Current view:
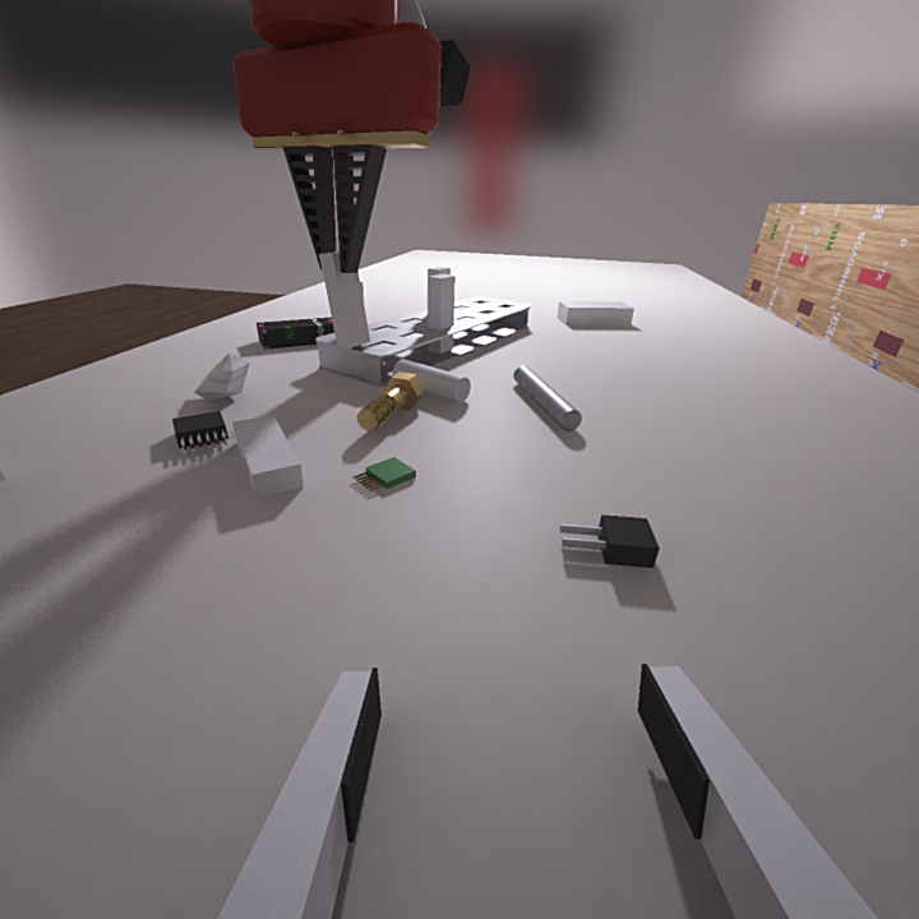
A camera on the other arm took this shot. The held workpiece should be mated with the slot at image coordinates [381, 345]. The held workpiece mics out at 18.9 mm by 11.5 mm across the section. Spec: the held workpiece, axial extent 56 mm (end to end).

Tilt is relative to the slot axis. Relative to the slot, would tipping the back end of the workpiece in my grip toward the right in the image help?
Yes

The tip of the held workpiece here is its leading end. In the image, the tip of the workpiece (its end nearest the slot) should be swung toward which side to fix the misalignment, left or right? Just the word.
left

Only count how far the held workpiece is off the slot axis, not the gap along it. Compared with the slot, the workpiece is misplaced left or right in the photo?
Left

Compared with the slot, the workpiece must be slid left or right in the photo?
Right

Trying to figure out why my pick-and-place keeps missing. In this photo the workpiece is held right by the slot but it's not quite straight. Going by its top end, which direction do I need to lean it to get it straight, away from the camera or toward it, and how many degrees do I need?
Toward the camera, 6°

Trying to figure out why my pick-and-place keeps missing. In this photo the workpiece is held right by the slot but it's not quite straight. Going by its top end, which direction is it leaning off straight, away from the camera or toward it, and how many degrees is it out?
Away from the camera, 6°

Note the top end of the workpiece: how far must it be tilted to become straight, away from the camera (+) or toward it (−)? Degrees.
-6°
